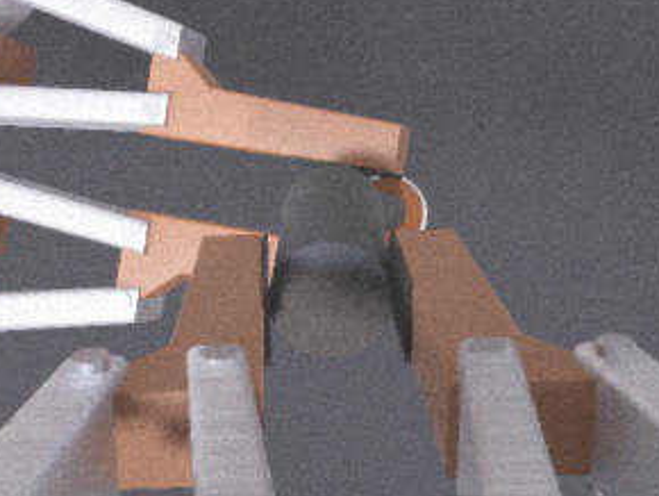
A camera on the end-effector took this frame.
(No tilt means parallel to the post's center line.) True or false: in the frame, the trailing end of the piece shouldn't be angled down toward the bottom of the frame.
True
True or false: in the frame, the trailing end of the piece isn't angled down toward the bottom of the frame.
False
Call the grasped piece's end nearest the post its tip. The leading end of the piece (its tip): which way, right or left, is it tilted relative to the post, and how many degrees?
Left, 2°
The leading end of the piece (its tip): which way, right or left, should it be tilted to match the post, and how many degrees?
Right, 2°
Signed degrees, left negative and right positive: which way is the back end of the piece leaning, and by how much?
+2°
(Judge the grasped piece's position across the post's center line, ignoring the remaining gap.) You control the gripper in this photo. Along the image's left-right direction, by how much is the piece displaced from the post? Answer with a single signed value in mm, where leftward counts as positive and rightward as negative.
+10.3 mm
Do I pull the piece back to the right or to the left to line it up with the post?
right
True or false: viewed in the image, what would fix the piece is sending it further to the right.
True
